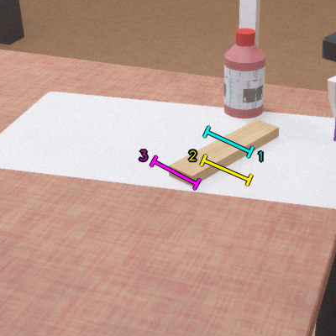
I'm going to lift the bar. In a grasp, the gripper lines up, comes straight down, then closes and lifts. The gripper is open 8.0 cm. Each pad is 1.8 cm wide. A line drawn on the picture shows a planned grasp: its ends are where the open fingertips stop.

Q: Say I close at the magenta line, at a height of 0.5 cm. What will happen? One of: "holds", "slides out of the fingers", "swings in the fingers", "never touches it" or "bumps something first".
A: holds
